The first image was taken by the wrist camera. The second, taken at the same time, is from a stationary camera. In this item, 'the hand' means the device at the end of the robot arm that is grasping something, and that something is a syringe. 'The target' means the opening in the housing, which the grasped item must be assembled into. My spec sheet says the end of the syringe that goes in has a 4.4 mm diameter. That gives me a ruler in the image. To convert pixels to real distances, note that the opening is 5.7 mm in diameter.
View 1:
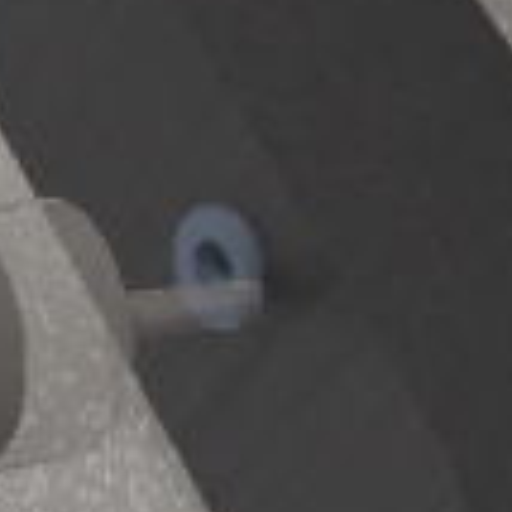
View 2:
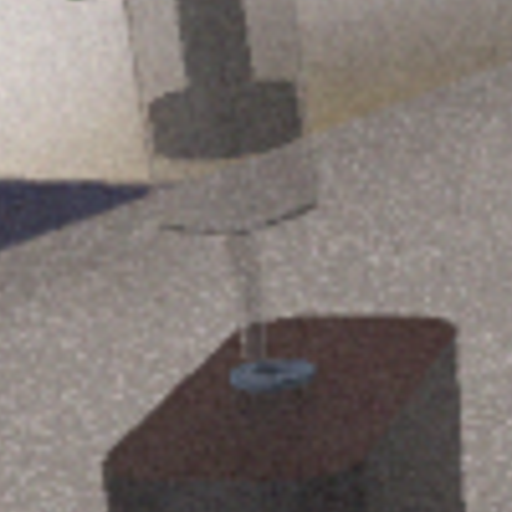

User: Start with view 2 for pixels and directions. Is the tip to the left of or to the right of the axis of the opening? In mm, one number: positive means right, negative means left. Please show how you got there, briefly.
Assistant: Tip at [256, 356], opening at [272, 370]
Gap along the axis ≈ 0.6 mm
Pushed straight in, it lands at [257, 360]
Its miss has a component of 14.9 px left
Scale that way ≈ 7.18 px/mm
Offset = 14.9 / 7.18 = 2.1 mm
Final answer: -2.1

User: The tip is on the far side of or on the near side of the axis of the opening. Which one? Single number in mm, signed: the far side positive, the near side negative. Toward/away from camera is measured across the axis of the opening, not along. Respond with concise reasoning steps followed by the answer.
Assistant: View 2: tip at [256, 356], opening at [272, 370]
View 1: tip at [252, 298], opening at [212, 269]
Let g be the gap along the axis, d the offset away from view 2's camera, and s the offset to the right in view 2
s ≈ -2.1 mm
In view 2 it looks 2.1 mm out along the axis: 0.97 g + 0.25 d = 2.1
In view 1 it looks 3.5 mm across the axis (down is positive): 0.77 d + 0.63 s = 3.5
Solving: g = 0.6 mm, d = 6.3 mm
Final answer: 6.3

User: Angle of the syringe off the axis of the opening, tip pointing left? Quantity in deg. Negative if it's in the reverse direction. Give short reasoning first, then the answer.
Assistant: Tip at [256, 356]
30 mm back along its center line: [228, 147]
If it were straight, that would be at [241, 143]
The difference has a component of 13.2 px left
At about 7.34 px/mm, that's 13.2 / 7.34 = 1.8 mm
Its rear end leans asin(1.8 / 30) = 3° that way, so its tip points right
Final answer: -3

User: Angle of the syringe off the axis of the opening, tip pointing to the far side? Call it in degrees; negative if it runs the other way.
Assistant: 4
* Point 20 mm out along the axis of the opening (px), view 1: [38, 315]
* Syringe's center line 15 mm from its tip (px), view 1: [117, 318]
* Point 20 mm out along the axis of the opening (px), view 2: [262, 227]
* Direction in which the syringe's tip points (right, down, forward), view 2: [0.12, 0.91, 0.39]
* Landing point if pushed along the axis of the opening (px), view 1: [257, 297]
